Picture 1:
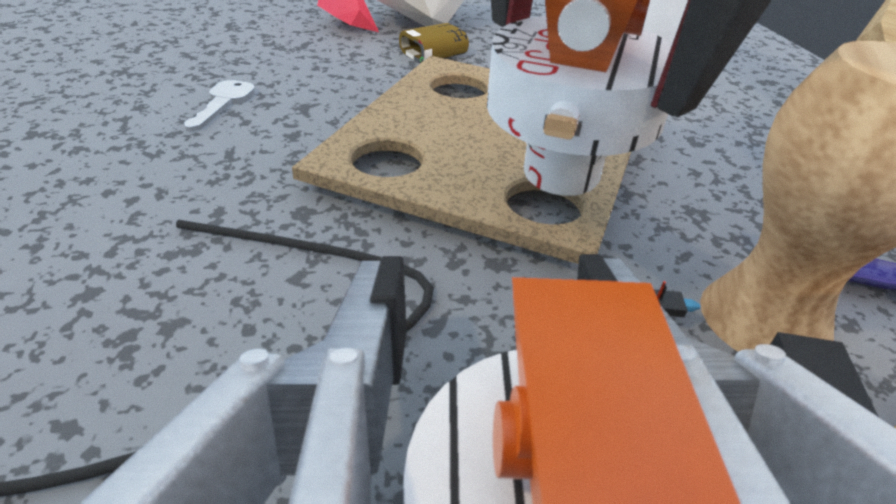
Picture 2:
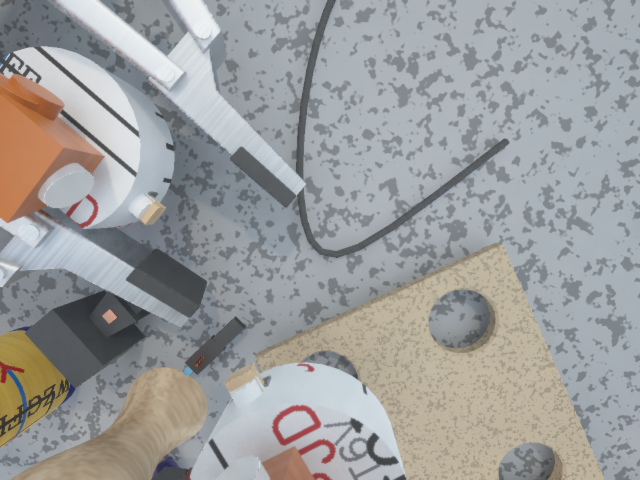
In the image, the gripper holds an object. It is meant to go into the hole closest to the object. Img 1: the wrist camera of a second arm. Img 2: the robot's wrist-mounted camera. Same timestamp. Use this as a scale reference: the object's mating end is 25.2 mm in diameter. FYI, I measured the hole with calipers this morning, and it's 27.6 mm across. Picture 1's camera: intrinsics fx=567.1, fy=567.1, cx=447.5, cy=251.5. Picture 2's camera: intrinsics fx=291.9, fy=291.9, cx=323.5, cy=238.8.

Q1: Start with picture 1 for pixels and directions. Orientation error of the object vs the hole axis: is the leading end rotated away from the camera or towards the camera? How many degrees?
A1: 1.7° away

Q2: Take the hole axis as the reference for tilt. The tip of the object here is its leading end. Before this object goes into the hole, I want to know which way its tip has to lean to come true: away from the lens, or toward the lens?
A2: Toward the lens

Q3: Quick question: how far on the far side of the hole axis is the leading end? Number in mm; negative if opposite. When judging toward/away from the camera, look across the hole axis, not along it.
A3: -5.0
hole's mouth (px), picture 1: x=545, y=199
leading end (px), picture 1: x=561, y=174
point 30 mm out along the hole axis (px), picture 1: x=561, y=121
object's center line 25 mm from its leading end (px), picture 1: x=575, y=104
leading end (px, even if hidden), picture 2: x=310, y=400
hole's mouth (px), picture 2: x=326, y=383
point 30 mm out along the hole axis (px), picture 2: x=325, y=438
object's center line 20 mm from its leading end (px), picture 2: x=306, y=440
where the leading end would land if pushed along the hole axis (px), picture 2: x=312, y=378
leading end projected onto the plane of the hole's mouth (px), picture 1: x=553, y=208
